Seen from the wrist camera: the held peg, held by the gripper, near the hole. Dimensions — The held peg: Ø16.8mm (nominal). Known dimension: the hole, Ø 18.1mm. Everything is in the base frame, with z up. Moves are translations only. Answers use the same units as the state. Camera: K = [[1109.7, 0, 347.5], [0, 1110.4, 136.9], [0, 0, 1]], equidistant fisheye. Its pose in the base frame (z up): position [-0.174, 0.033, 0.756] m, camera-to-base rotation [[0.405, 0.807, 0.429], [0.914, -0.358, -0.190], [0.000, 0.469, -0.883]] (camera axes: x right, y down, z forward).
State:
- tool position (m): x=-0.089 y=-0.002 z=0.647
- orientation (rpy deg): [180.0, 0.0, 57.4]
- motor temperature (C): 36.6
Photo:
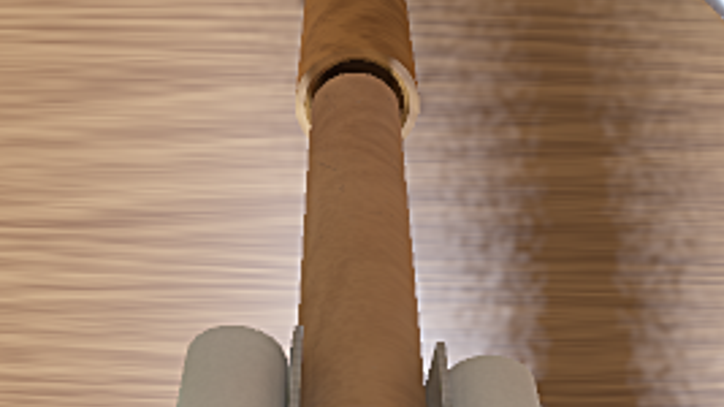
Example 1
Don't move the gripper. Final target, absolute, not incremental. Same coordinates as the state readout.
x=-0.089 y=-0.002 z=0.647
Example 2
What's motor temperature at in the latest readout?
36.6 C
